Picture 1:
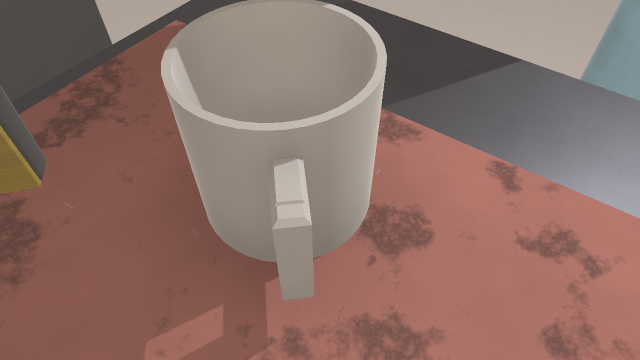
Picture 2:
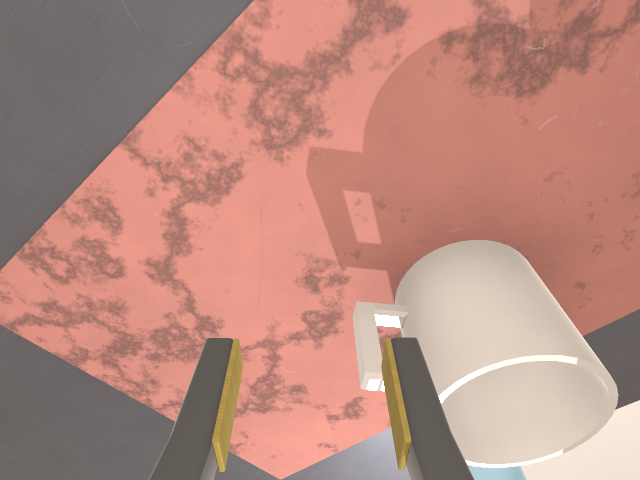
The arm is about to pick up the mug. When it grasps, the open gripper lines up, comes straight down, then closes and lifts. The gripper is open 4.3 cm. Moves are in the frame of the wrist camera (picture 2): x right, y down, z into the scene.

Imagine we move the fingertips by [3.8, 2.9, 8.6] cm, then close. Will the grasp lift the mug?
Yes

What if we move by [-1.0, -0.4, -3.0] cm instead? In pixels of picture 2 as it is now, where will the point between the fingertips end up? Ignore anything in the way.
[268, 370]

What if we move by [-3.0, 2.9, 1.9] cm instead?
[226, 420]

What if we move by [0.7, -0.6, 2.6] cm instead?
[333, 318]

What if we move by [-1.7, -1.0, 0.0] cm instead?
[256, 320]
